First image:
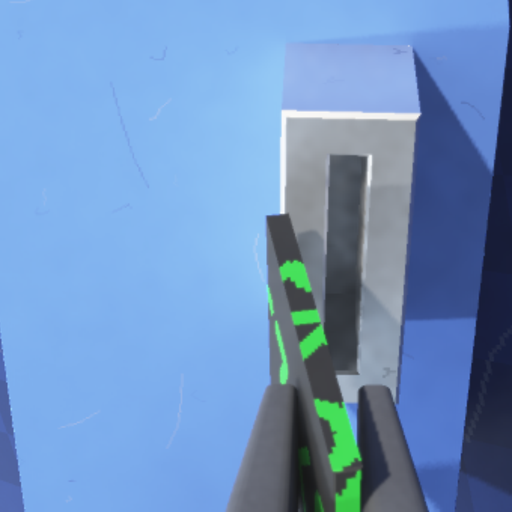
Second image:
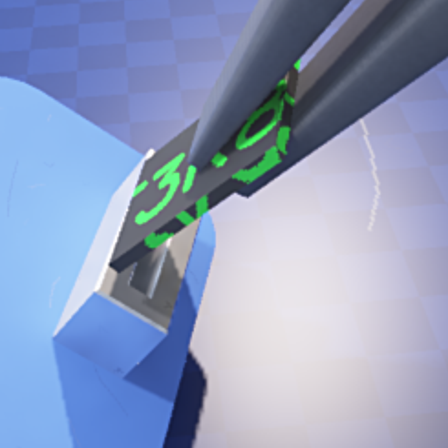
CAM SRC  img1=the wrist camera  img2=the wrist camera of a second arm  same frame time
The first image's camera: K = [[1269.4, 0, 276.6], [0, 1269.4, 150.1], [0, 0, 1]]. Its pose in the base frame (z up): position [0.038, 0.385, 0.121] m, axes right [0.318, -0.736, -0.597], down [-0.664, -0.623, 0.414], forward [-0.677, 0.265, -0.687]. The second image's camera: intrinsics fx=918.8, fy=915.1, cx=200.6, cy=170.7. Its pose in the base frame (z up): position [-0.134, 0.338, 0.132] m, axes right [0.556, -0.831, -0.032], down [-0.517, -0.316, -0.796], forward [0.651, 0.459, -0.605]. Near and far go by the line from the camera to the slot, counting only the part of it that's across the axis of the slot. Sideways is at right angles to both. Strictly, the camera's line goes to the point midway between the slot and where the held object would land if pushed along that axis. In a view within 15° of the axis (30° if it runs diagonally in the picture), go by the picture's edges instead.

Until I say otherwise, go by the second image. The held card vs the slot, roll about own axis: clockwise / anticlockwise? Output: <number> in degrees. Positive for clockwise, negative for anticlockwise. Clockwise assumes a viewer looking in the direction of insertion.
-1

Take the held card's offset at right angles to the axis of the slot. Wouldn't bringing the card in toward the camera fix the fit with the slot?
No

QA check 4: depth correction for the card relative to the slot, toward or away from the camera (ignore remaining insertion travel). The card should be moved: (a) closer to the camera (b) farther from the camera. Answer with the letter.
b

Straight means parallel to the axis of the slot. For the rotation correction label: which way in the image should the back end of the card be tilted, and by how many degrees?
Left, 10°

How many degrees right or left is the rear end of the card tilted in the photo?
10° right.

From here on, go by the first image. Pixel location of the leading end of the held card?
[279, 319]

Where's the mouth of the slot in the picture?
[344, 270]

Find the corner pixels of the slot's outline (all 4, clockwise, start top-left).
[329, 156], [368, 157], [357, 373], [322, 372]

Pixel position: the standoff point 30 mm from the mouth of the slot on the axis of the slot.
[348, 511]

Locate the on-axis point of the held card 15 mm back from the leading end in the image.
[306, 428]

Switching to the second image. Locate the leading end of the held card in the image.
[131, 214]

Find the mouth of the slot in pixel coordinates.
[159, 232]

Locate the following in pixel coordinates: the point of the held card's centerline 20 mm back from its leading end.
[225, 144]

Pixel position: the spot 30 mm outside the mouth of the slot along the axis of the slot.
[272, 108]

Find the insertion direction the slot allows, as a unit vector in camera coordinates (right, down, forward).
[-0.53, 0.60, 0.59]

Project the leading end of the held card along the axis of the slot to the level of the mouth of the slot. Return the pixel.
[120, 226]

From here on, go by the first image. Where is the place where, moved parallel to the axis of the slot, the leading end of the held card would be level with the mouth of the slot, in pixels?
[280, 297]

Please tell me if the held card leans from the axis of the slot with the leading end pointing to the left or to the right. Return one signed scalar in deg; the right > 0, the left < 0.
-11

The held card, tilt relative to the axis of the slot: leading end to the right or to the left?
Left
